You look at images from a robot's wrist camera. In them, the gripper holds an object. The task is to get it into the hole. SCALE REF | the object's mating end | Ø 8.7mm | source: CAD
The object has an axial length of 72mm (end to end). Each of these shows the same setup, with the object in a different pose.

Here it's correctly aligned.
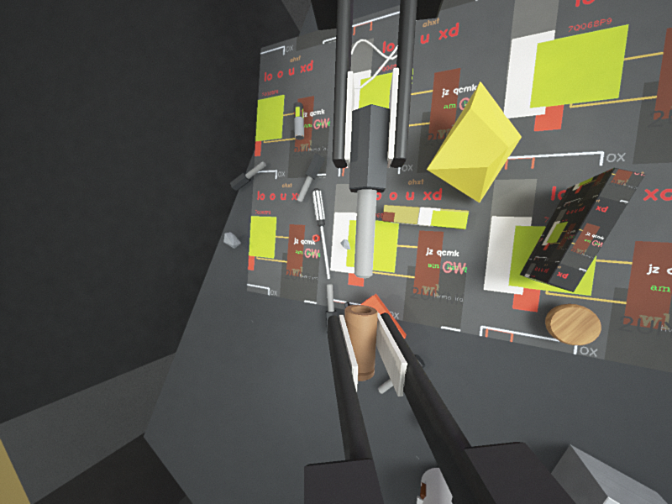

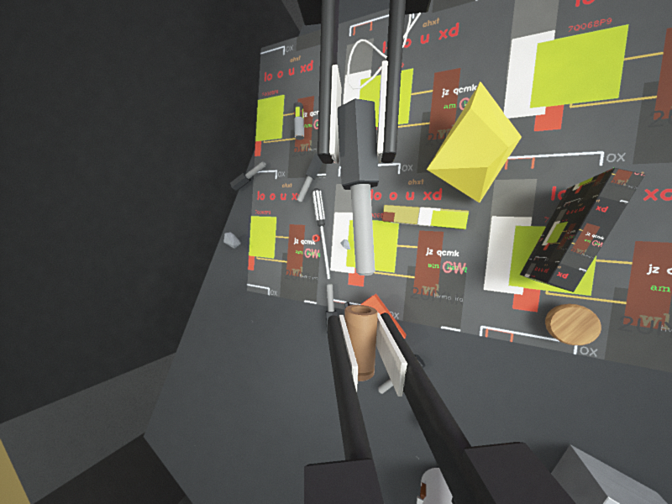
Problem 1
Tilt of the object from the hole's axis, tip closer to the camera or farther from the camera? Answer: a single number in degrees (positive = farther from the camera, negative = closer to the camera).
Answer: -1.7
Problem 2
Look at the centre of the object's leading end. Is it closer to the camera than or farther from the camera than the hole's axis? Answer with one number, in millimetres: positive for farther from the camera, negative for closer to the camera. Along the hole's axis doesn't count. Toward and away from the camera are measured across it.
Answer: -3.6
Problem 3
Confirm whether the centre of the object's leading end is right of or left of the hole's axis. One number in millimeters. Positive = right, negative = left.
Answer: 1.1
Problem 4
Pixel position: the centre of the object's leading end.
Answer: [365, 274]
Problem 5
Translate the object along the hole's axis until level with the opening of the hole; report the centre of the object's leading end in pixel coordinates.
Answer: [363, 312]

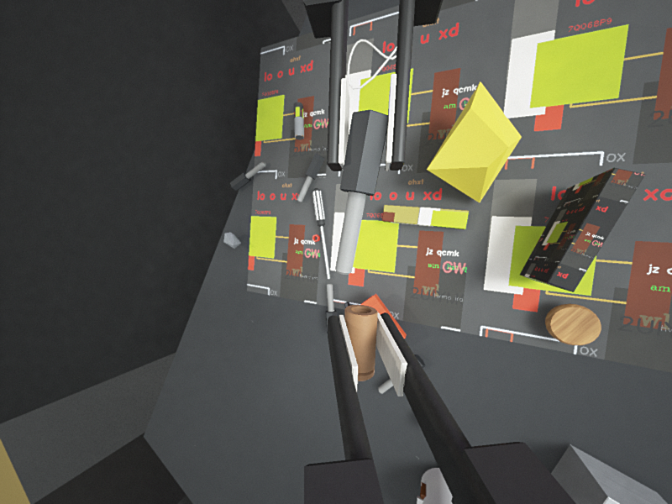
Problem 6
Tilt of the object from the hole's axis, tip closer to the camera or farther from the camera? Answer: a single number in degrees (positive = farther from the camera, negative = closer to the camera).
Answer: 5.3
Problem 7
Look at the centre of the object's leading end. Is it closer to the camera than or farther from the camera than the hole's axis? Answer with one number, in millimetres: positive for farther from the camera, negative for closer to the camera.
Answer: 7.5
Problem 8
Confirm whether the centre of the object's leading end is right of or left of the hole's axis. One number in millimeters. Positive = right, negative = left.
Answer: -9.8
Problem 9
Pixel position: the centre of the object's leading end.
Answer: [342, 272]
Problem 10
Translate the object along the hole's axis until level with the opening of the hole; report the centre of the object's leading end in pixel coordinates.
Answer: [341, 303]

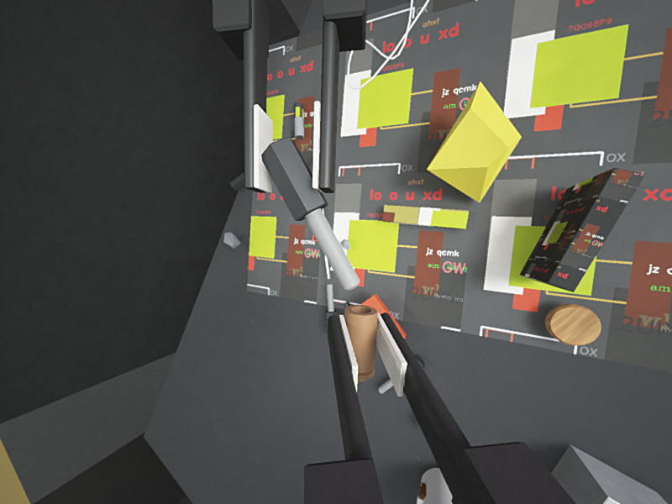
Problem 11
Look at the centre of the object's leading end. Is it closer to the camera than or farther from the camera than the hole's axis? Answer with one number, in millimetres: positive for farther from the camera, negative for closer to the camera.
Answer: -0.7
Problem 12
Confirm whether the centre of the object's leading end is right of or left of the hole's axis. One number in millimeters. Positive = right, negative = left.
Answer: -4.4
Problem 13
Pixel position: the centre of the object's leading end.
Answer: [353, 287]
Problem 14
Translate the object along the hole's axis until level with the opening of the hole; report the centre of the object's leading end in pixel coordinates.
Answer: [352, 309]
